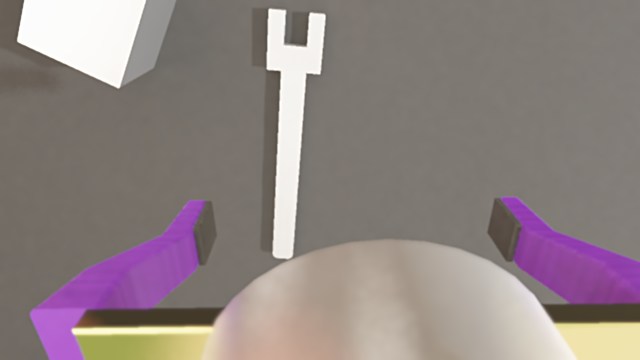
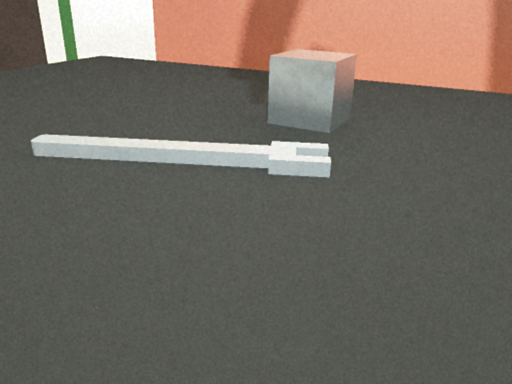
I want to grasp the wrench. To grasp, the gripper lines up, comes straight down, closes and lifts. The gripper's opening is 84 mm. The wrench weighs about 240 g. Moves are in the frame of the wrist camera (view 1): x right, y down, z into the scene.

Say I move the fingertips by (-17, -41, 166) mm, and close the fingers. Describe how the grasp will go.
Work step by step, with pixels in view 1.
Open fingertips: (251, 139) and (369, 138)
Their height above the table: 6 mm
Way in: clear.
The fingers overlap it by 3 mm from their tips.
Width at the pads: 15 mm
Once gripped, the pads press on it head-on.
Weight: about 240 g
Center of mass: (289, 139), 1 mm horizontally from the middle of where it's gripped
The pads can hold that.
Answer: It's held firmly, and lifts cleanly.

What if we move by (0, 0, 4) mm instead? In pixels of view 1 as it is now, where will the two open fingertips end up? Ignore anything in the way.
(218, 217) and (484, 214)

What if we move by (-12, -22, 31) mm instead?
(204, 153) and (425, 151)
